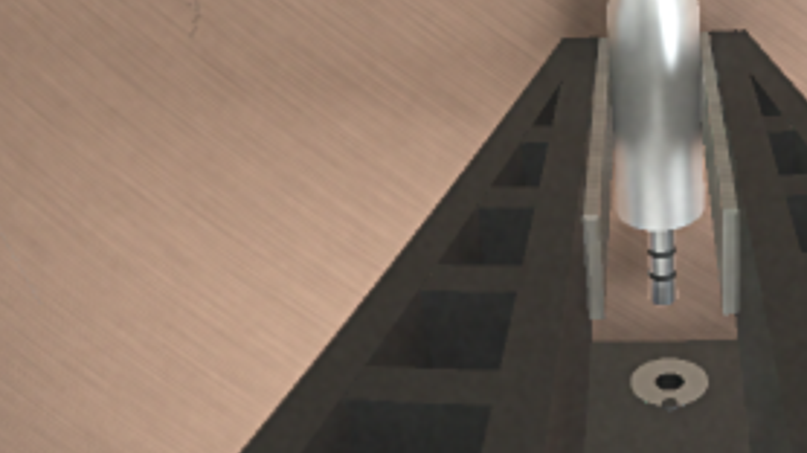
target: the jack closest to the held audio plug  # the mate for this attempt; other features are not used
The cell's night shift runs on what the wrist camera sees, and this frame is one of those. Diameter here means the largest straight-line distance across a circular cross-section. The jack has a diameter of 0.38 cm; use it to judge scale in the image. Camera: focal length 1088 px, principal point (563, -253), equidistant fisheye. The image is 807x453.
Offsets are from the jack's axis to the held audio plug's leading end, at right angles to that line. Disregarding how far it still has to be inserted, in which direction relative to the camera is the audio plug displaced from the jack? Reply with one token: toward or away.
away
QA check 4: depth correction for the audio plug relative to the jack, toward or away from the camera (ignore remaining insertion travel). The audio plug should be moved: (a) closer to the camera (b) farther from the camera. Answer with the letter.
a
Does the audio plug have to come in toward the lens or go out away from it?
in
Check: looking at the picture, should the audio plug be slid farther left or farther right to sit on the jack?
Farther right
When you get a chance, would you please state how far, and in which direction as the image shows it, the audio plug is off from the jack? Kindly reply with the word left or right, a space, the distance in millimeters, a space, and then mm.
left 1.0 mm
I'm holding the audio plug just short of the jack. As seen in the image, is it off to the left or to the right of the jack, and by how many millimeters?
To the left, 1.0 mm
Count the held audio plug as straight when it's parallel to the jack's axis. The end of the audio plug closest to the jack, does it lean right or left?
It leans right.
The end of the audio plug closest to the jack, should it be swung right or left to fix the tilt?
It should be swung left.
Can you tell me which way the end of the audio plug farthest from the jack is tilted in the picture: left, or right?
Left
